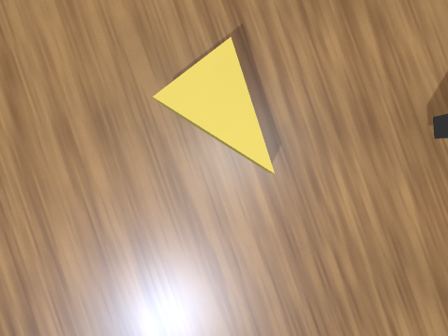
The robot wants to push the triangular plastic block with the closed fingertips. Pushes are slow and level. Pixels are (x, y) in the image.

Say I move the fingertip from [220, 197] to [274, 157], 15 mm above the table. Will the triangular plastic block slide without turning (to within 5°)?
No
